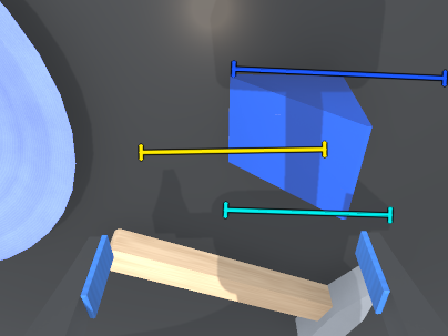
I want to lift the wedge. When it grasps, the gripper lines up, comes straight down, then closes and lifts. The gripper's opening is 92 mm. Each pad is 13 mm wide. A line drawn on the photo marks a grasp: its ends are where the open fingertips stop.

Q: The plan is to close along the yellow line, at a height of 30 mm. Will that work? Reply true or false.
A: false
